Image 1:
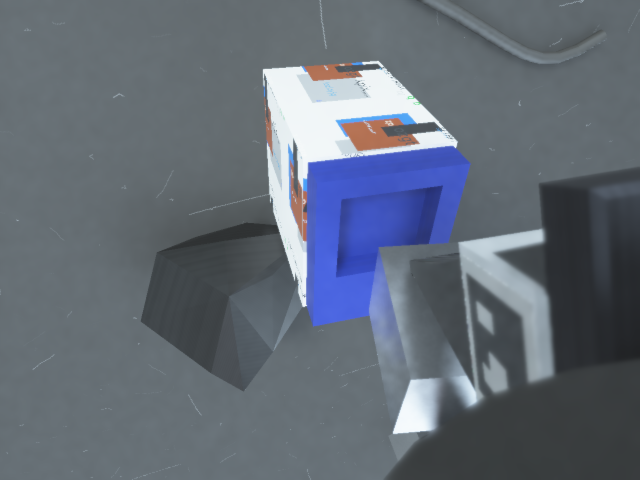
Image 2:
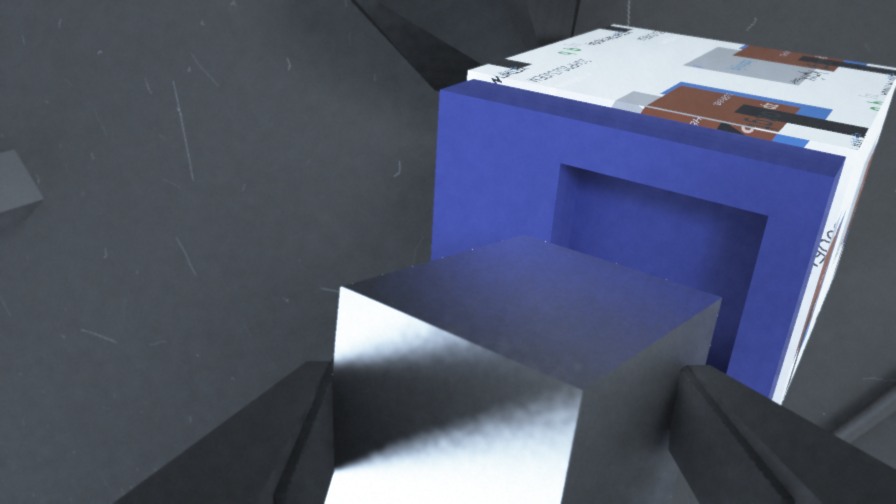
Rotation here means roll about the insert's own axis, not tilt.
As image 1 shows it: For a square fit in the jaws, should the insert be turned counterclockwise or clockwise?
Counterclockwise
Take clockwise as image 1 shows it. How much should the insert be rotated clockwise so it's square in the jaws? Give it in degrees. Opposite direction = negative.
-9
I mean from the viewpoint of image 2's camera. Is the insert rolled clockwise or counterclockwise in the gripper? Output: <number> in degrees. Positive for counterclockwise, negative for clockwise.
-9
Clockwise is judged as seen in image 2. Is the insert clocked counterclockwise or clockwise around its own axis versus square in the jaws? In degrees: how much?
Clockwise, 9°
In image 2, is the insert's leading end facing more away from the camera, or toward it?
Away
